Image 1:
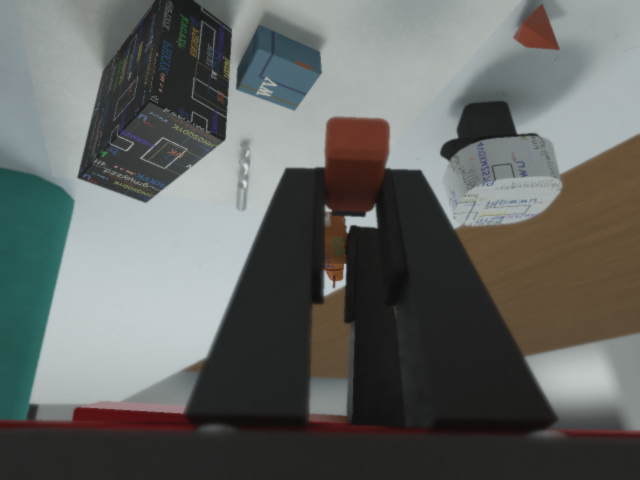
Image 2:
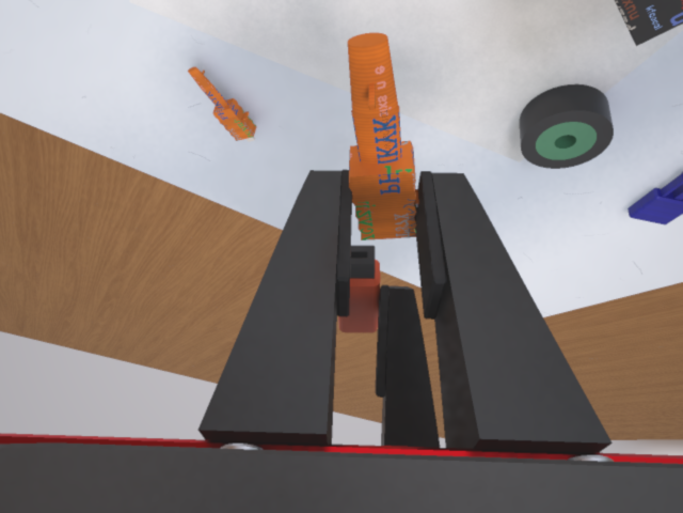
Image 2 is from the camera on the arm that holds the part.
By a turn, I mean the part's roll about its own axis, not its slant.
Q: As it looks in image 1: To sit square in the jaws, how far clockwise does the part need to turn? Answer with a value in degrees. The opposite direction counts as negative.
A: -1
